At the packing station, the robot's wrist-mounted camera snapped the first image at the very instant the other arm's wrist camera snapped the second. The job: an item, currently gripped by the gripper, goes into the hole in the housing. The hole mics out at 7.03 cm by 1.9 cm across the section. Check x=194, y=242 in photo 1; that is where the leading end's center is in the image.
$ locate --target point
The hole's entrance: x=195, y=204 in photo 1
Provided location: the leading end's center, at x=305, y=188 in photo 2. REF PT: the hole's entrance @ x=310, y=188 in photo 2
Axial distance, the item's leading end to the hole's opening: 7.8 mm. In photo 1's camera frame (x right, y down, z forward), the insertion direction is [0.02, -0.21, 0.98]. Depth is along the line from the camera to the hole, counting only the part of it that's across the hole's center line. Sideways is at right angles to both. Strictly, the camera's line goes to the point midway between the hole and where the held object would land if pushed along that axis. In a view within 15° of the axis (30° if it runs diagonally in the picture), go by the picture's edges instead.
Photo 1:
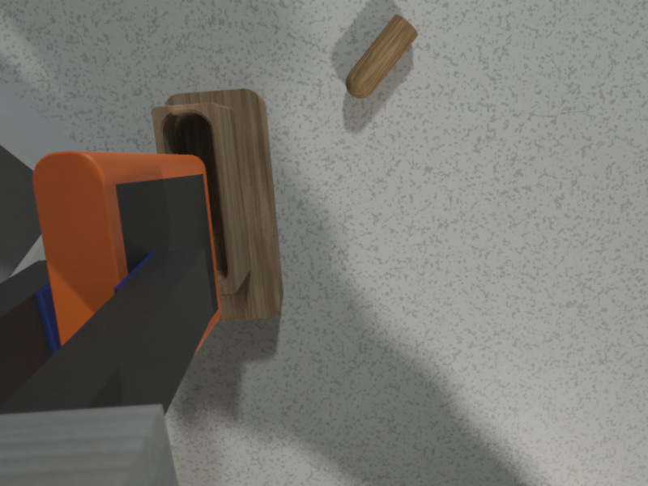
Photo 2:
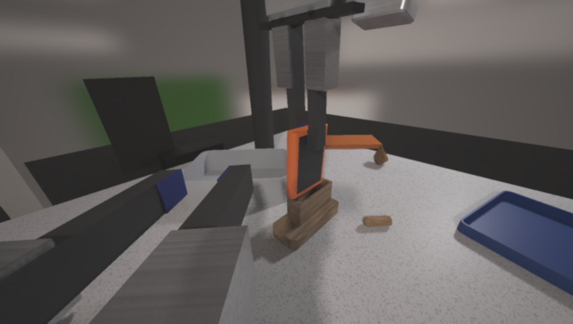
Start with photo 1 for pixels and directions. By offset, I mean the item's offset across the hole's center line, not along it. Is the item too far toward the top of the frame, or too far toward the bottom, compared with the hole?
Too far toward the bottom
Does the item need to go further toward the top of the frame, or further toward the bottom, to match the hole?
Further toward the top
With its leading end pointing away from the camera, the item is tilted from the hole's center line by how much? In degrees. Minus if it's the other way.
2
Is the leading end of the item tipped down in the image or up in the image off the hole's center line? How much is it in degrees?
down, 2°
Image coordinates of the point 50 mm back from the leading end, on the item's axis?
x=147, y=272
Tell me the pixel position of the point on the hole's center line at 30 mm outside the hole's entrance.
x=170, y=216
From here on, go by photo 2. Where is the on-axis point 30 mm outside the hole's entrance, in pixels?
x=311, y=170
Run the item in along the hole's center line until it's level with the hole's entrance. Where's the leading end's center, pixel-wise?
x=304, y=192
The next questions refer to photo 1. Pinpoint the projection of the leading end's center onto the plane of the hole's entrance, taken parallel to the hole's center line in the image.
x=200, y=238
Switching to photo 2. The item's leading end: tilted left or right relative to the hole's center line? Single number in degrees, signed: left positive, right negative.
2
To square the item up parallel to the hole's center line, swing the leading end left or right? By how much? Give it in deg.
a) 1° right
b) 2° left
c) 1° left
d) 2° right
d
